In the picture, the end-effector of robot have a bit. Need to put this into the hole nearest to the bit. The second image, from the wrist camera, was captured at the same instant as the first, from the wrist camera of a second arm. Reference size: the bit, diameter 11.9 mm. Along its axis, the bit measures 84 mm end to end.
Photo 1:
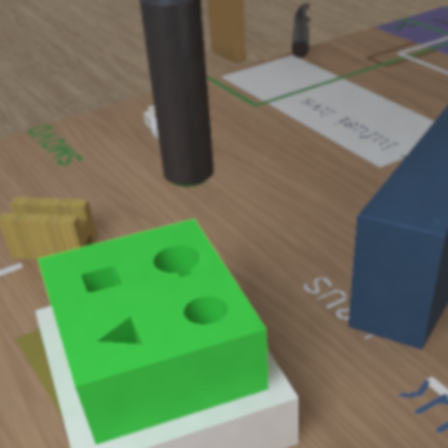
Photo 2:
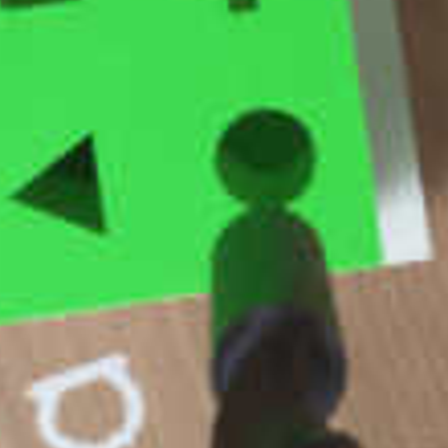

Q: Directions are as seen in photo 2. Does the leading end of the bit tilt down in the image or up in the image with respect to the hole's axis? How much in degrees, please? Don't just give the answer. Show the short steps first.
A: Leading end at (268, 261)
50 mm back along its center line: (283, 423)
If it were straight, that would be at (271, 429)
The difference has a component of 5.8 px up in the image
At about 12.51 px/mm, that's 5.8 / 12.51 = 0.5 mm
Its rear end leans asin(0.5 / 50) = 1° that way, so its leading end points down in the image
=> Down, 1°
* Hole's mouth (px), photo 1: (205, 310)
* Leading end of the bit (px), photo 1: (189, 177)
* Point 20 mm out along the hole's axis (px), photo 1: (197, 249)
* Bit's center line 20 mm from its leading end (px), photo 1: (179, 87)
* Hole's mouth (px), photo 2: (265, 159)
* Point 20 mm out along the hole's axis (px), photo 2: (266, 199)
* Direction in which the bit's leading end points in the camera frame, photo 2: [-0.05, 0.01, 1.00]
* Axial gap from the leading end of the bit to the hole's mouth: 40.7 mm
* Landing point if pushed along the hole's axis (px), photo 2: (266, 170)
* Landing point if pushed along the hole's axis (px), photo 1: (206, 313)
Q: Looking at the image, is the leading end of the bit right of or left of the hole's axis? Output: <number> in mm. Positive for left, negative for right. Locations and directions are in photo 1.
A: -0.2
